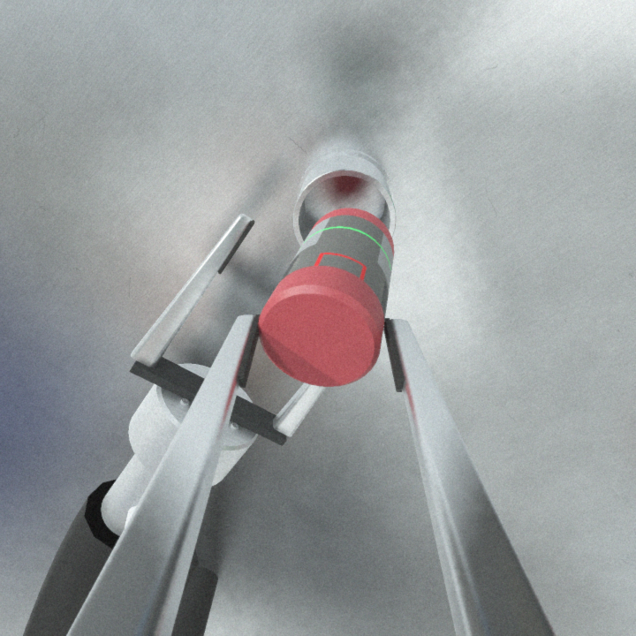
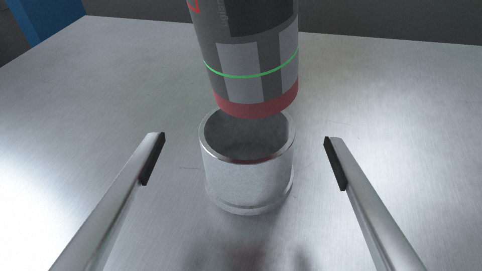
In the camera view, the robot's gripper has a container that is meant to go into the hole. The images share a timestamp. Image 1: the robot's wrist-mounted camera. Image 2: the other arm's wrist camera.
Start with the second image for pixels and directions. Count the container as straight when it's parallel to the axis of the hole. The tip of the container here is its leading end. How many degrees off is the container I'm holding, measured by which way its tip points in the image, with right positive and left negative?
6°

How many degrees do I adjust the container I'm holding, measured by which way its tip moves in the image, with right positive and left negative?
-6°

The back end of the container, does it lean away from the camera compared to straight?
No

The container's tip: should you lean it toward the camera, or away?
toward

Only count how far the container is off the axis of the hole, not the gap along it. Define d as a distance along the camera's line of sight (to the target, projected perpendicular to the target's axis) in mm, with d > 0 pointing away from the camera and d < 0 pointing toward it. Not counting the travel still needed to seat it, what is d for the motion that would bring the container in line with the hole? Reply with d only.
1.2

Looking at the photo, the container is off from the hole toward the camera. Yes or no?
Yes
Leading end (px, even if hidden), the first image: [350, 249]
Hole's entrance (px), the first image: [344, 222]
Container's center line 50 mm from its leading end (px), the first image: [332, 299]
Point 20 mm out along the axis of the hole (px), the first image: [343, 236]
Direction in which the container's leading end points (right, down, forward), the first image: [0.21, -0.54, 0.81]
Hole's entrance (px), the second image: [246, 127]
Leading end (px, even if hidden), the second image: [256, 91]
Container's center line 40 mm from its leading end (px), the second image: [245, 20]
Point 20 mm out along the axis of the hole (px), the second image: [246, 100]
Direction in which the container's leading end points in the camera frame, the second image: [0.15, 0.64, 0.75]
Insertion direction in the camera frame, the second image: [0.04, 0.73, 0.69]
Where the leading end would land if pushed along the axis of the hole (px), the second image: [256, 129]
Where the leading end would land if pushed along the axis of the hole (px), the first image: [350, 230]

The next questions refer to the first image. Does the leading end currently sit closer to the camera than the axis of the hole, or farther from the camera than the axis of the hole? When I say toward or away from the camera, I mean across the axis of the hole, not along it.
Farther

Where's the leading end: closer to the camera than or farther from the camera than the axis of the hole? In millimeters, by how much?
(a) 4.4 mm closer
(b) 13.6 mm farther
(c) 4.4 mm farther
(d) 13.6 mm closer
c
